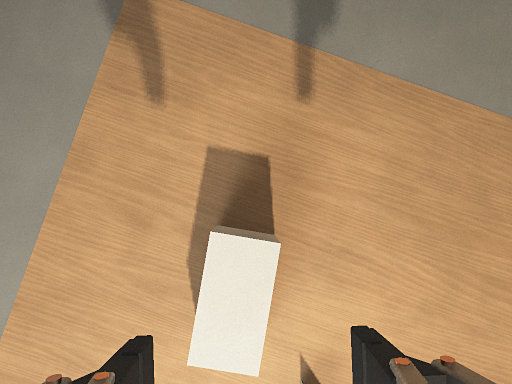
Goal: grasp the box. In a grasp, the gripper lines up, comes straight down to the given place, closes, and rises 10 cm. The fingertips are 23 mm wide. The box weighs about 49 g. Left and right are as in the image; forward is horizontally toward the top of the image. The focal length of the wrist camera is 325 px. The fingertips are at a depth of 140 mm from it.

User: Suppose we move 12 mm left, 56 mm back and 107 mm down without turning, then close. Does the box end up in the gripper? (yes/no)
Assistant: no
